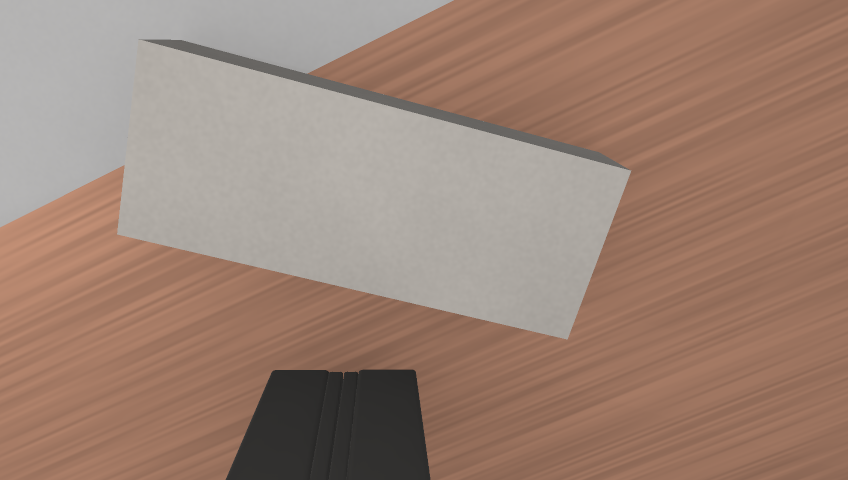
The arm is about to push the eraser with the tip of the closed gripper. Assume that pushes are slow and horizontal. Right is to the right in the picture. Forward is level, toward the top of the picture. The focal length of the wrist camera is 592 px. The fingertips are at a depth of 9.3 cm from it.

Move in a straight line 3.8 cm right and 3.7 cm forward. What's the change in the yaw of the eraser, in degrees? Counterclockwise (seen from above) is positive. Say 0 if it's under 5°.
40
